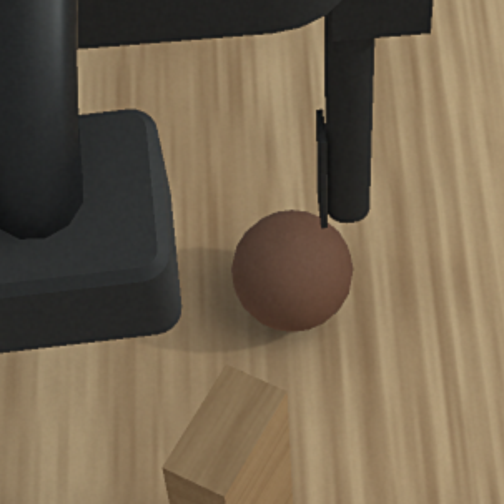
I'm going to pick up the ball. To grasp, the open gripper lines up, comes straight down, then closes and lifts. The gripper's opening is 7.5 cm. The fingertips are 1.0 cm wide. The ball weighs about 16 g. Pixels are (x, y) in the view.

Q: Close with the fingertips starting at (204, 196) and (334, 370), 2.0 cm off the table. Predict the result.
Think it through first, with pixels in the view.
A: Way in: clear.
The fingers overlap it by 1.7 cm from their tips.
Width at the pads: 3.5 cm
Once gripped, the pads press on it about 15° from head-on.
Weight: about 16 g
Center of mass: (292, 271), 0.9 cm horizontally from the middle of where it's gripped
The pads can hold that.
Answer: It's held firmly, and lifts cleanly.
